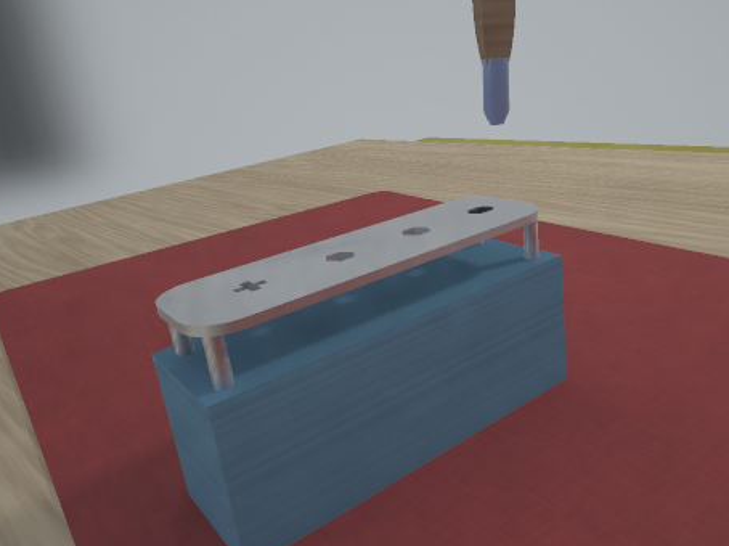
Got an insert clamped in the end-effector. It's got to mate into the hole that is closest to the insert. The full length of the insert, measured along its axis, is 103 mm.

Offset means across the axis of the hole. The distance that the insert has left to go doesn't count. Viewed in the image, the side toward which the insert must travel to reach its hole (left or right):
Left
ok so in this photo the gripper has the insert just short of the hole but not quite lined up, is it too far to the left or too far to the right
too far to the right
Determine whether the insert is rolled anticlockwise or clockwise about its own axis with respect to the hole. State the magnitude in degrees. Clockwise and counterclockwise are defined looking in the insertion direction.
Can't tell exactly from this view: probably between 25.0 degrees clockwise and 3.0 degrees anticlockwise. I'd look again from closer, or from another side.
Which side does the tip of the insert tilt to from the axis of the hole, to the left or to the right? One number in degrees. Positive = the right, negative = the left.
-2.8
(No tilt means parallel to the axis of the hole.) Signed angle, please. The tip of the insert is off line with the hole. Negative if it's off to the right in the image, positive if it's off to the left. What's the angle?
2.8°
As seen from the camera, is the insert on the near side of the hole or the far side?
near
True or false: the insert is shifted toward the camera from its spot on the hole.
True
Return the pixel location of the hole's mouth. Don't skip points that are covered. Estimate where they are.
(480, 209)
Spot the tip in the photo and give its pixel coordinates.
(496, 124)
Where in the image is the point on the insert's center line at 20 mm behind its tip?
(495, 58)
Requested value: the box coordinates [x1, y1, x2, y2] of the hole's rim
[468, 206, 492, 213]
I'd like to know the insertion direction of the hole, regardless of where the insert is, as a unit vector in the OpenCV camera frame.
[0.11, 0.94, 0.31]
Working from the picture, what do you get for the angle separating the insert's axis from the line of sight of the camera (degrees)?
83.7
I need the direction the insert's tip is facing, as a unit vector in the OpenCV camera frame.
[0.06, 0.95, 0.30]
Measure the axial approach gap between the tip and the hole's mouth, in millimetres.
29
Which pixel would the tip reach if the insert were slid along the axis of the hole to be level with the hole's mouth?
(503, 211)
